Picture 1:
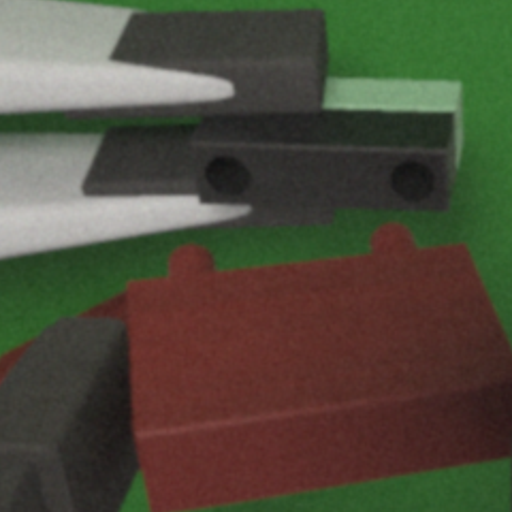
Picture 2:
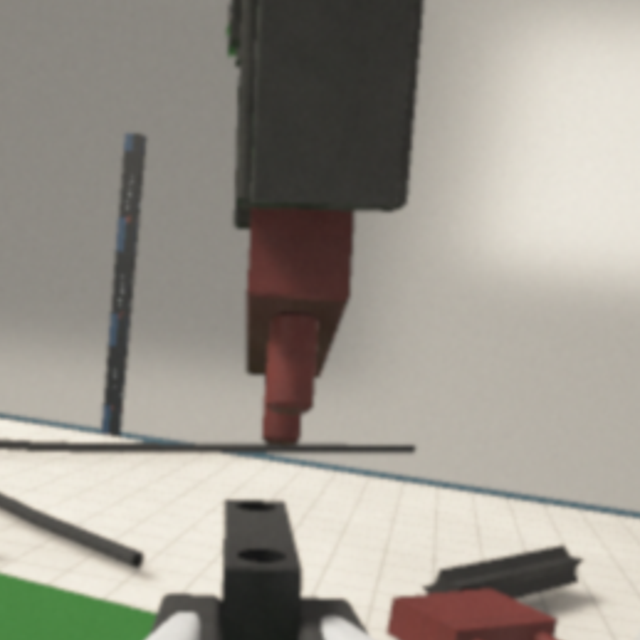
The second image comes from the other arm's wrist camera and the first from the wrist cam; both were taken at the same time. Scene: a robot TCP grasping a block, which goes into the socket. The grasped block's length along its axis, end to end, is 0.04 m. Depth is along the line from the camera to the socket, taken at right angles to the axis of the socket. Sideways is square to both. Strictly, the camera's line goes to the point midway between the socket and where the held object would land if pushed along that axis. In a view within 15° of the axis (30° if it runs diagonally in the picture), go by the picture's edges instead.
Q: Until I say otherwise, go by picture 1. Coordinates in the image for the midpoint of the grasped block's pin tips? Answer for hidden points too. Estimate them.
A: (293, 250)
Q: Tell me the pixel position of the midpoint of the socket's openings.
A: (320, 178)
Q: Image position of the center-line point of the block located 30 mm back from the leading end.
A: (327, 392)
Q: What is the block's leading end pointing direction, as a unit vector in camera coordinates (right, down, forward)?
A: [-0.28, -0.60, 0.75]
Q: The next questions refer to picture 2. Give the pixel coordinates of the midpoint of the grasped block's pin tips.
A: (284, 428)
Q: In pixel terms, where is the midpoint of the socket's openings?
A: (258, 528)
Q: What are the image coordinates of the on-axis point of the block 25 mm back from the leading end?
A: (295, 244)
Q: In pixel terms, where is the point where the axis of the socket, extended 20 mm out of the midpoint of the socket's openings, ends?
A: (264, 384)
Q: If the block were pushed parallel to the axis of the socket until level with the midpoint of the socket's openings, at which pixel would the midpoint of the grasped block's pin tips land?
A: (279, 531)
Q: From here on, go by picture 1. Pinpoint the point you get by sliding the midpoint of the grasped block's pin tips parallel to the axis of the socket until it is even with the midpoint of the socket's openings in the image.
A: (313, 196)
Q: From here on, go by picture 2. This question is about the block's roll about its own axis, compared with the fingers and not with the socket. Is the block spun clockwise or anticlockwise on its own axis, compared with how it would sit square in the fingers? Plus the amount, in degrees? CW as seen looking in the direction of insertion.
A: Clockwise, 2°
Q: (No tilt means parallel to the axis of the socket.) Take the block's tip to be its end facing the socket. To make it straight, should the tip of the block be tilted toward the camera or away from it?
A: The tip should be tilted 19° away from the camera.
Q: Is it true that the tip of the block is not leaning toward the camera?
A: No
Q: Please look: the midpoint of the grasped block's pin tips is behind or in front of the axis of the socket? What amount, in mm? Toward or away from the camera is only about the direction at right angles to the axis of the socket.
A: In front, 1.1 mm
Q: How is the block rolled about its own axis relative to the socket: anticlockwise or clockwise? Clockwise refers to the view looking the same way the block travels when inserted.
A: Clockwise
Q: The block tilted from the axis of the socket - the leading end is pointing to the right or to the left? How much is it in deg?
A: Left, 1°
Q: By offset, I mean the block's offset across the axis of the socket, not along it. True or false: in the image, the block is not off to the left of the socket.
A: True
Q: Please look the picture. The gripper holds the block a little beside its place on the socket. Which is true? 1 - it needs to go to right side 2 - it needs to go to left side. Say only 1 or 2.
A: 2
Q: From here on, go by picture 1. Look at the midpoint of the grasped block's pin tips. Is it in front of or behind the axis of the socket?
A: Behind
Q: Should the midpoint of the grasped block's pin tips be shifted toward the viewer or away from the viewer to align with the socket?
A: Toward
